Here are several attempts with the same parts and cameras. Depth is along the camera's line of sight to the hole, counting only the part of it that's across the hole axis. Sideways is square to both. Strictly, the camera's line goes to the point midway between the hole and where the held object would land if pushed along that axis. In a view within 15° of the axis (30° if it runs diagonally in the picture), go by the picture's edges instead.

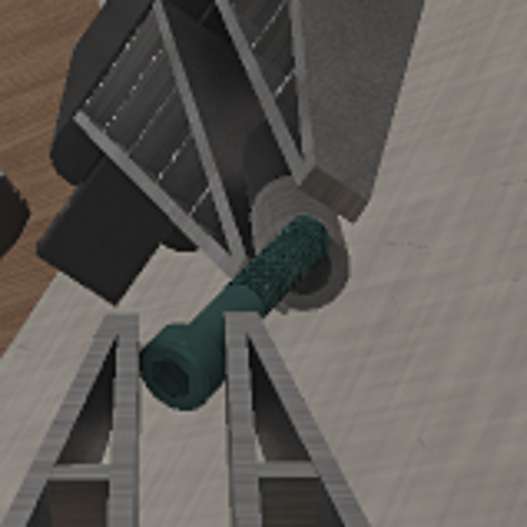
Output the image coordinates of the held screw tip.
x=310, y=235

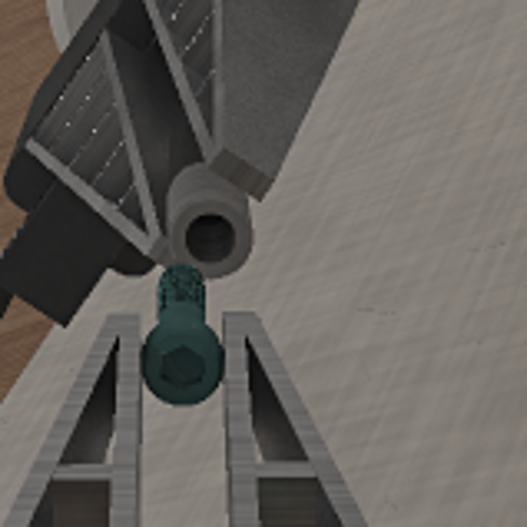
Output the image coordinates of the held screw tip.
x=181, y=284

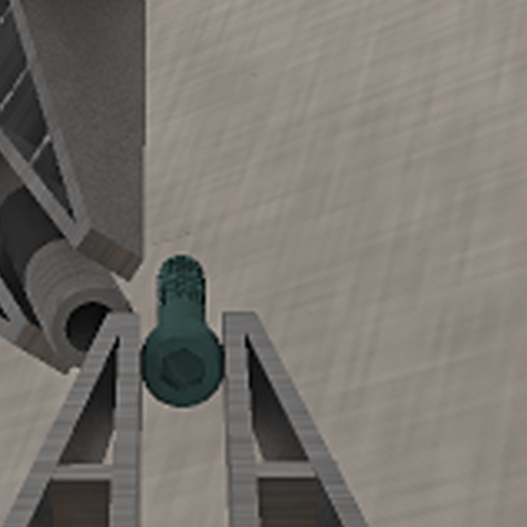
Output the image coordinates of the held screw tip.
x=181, y=276

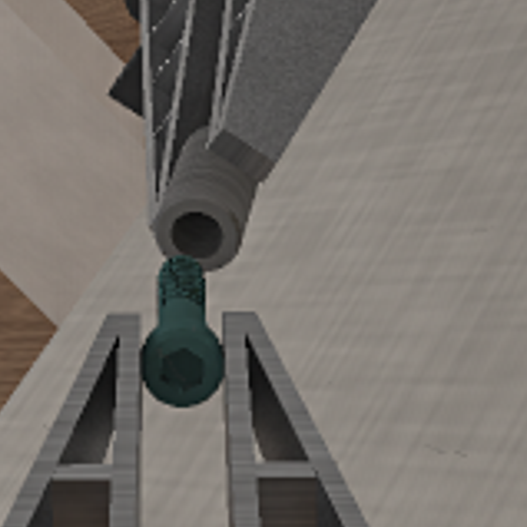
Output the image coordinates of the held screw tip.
x=181, y=276

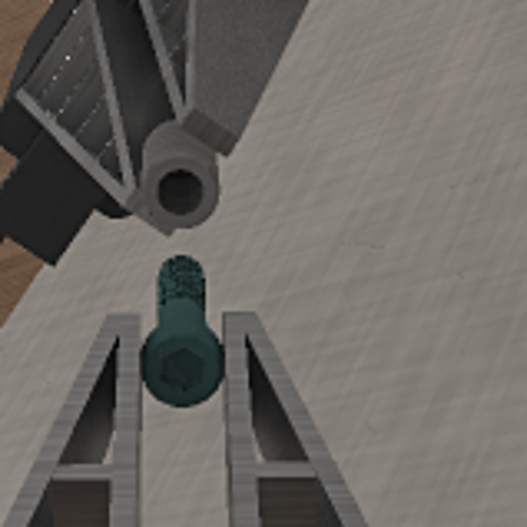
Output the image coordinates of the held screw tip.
x=181, y=276

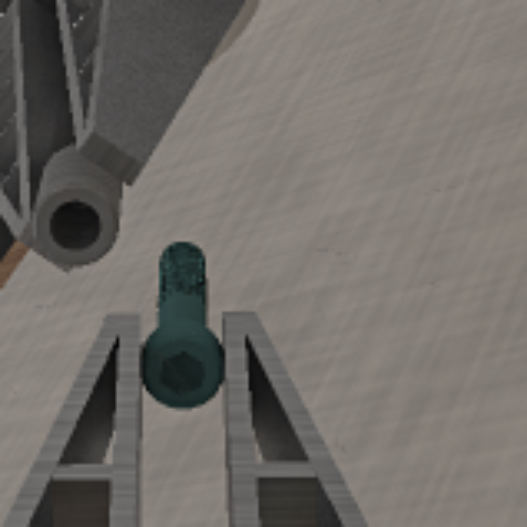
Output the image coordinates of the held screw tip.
x=182, y=261

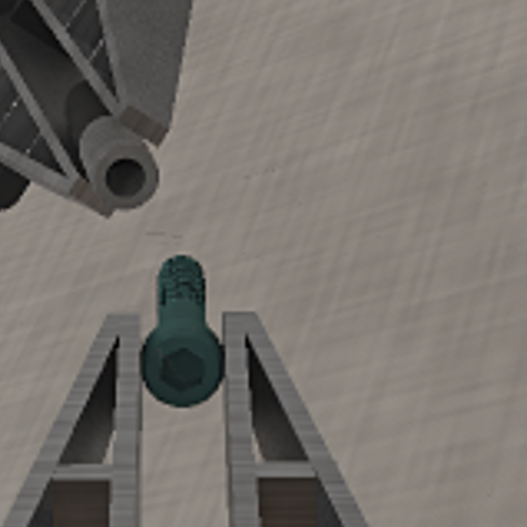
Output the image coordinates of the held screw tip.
x=181, y=276

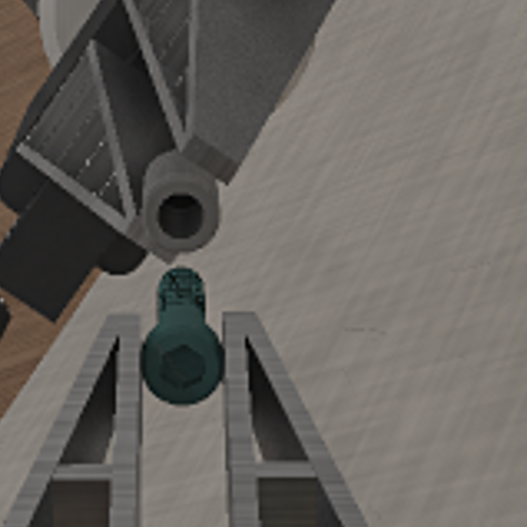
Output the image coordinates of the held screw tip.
x=181, y=288
